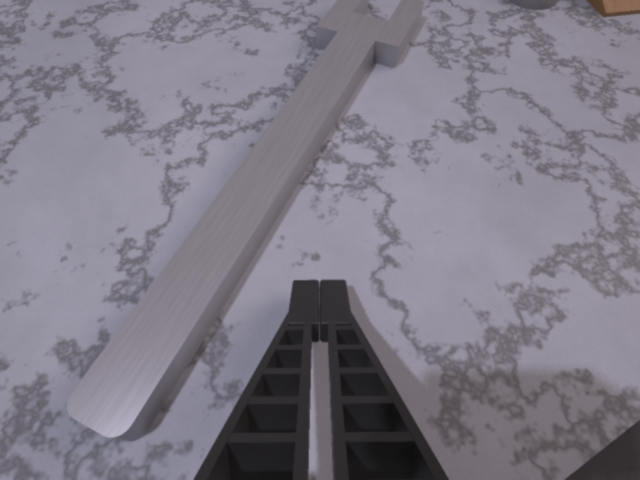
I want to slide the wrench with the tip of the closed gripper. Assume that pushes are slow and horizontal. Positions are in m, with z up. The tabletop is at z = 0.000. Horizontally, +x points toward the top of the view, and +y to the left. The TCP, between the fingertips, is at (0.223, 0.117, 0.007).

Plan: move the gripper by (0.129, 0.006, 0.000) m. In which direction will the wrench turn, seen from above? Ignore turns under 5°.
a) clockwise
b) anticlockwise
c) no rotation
c

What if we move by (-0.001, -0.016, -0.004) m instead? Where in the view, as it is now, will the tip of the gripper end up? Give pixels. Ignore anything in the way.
(357, 294)
